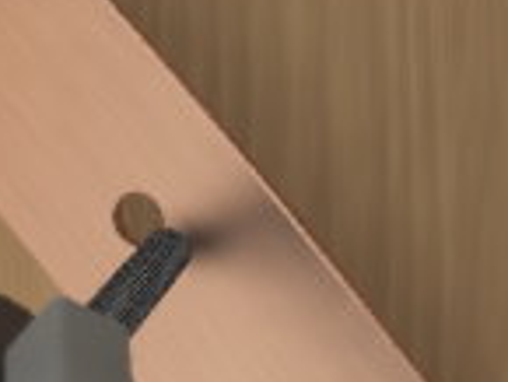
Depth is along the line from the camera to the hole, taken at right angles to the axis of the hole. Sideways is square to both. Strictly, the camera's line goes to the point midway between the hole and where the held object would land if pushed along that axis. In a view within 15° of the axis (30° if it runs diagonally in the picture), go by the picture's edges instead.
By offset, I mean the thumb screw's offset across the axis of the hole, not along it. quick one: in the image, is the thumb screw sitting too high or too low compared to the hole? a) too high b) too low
b
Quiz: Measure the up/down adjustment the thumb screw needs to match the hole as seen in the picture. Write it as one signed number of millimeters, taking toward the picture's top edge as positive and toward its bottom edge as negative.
+4.9 mm
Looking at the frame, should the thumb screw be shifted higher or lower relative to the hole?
Higher
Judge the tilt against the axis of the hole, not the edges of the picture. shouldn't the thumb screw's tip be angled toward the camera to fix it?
yes
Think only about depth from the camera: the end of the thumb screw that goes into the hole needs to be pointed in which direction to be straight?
Toward the camera
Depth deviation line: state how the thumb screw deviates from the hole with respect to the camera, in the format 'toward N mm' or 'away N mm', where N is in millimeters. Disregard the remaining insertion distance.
toward 2.6 mm
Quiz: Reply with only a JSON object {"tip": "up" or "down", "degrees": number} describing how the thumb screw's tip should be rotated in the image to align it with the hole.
{"tip": "down", "degrees": 9}
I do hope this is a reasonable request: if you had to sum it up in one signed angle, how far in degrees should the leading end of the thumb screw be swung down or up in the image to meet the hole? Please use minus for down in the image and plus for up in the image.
-9°
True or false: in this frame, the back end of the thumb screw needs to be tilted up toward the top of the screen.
True
